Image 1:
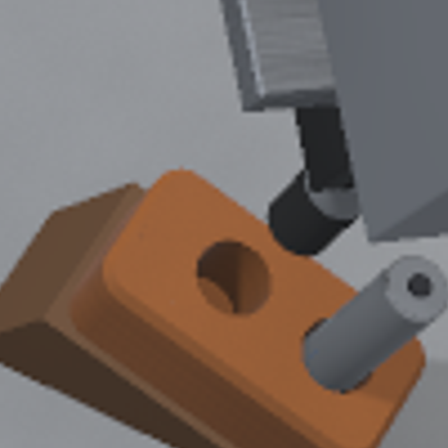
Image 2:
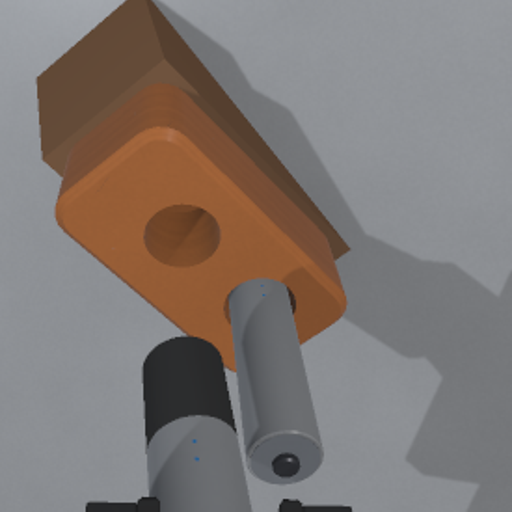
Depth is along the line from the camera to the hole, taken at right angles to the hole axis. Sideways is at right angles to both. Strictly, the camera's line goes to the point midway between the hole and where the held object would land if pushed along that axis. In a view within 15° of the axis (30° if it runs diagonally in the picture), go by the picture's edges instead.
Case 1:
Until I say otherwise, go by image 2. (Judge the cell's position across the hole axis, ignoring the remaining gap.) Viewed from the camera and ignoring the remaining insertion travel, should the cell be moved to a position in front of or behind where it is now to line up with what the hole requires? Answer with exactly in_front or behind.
in_front
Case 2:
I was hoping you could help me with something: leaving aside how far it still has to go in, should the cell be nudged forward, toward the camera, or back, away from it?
forward
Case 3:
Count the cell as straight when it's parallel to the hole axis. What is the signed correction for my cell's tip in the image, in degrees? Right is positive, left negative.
4°
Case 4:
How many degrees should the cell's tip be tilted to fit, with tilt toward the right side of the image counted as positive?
4°
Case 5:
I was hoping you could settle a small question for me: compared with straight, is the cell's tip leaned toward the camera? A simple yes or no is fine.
No
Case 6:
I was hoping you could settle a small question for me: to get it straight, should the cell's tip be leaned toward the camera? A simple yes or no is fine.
Yes
